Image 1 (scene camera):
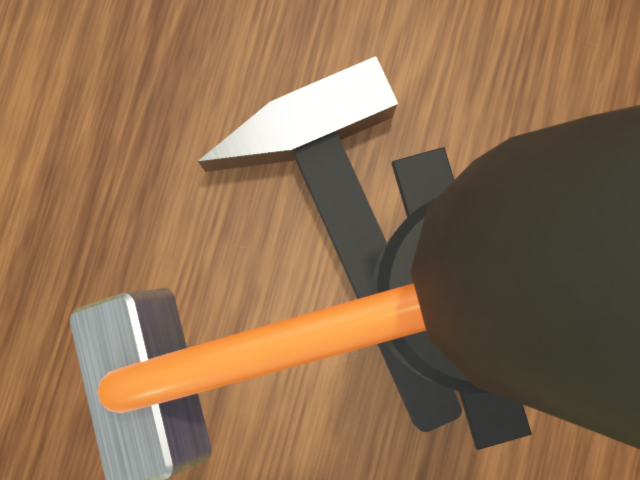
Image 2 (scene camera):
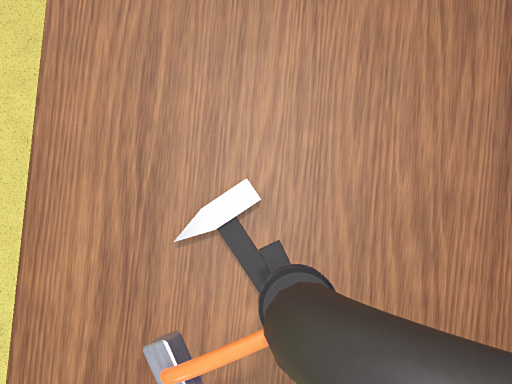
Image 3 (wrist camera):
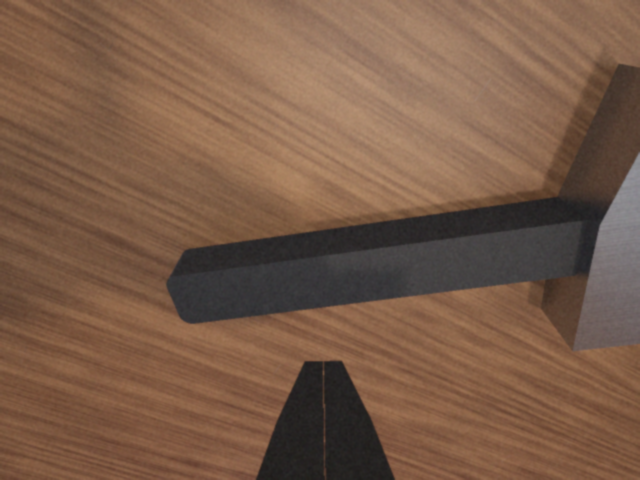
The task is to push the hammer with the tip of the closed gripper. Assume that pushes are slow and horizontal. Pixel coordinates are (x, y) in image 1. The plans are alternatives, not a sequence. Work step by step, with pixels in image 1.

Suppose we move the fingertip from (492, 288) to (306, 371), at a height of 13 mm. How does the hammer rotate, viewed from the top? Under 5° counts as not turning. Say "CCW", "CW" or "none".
Center of mass: (317, 133)
Looking along the push, its line passes 113 mm left of the center of mass.
Pushing on the left turns it clockwise.
Answer: CW

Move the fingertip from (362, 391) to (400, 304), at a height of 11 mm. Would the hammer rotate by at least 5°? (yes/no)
Center of mass: (317, 133)
Looking along the push, its line passes 77 mm right of the center of mass.
Pushing on the right turns it counterclockwise.
Answer: yes

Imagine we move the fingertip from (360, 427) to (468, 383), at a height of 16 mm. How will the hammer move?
Center of mass: (317, 133)
Looking along the push, its line passes 151 mm right of the center of mass.
Pushing on the right turns it counterclockwise.
Answer: It slides, and turns counterclockwise by about 15° (seen from above).

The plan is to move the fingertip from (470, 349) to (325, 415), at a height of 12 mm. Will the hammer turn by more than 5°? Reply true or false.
Center of mass: (317, 133)
Looking along the push, its line passes 137 mm left of the center of mass.
Pushing on the left turns it clockwise.
Answer: true

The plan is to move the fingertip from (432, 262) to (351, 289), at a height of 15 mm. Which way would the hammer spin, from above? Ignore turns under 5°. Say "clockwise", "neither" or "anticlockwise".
Center of mass: (317, 133)
Looking along the push, its line passes 85 mm left of the center of mass.
Pushing on the left turns it clockwise.
Answer: clockwise
